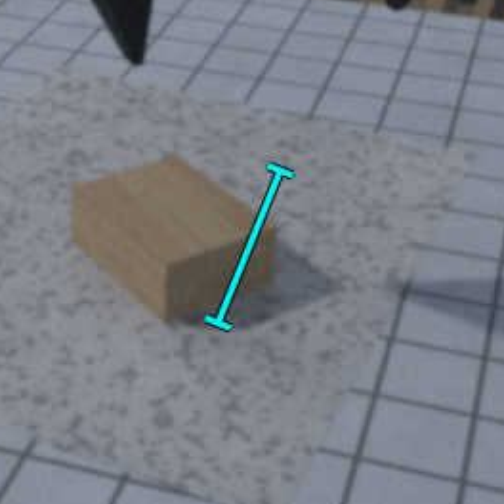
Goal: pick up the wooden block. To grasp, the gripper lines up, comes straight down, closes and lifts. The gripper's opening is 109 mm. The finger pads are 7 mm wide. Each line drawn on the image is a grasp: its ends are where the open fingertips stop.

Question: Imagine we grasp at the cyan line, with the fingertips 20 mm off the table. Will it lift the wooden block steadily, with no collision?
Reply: No.
